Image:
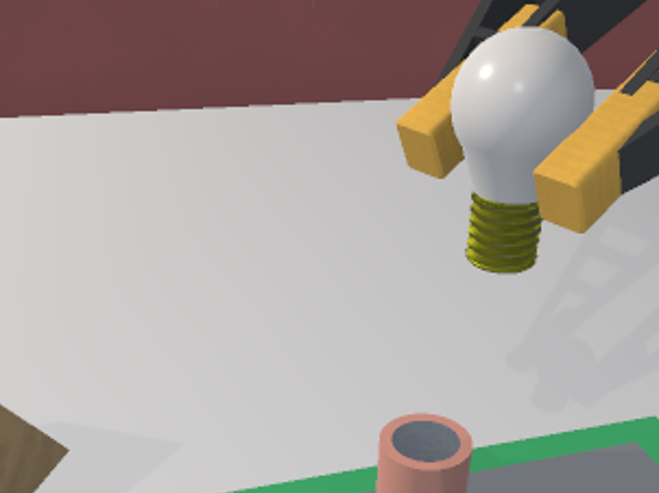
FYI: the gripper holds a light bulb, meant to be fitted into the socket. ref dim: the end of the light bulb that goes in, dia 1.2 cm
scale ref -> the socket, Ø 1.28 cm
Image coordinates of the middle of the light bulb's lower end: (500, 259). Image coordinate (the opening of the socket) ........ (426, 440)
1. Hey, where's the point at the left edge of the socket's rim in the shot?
(391, 436)
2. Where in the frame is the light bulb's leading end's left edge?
(465, 255)
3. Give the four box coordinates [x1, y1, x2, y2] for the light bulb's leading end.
[465, 244, 535, 274]
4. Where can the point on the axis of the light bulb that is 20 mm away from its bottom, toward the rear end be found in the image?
(516, 138)
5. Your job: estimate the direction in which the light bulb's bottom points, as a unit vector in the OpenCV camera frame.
[-0.02, 0.81, 0.59]
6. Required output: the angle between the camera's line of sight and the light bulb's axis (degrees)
65
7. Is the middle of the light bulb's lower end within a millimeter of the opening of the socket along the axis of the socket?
no
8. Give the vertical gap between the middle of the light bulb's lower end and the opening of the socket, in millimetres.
35.5
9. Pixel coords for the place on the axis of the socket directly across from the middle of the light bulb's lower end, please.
(442, 266)
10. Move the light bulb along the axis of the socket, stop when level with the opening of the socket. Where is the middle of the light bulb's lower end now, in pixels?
(476, 431)
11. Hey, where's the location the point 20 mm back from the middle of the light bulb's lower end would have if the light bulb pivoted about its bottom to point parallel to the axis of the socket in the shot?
(516, 138)
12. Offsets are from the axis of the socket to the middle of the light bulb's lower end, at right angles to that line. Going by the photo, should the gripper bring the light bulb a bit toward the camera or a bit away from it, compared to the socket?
A bit toward the camera, 4.9 mm.
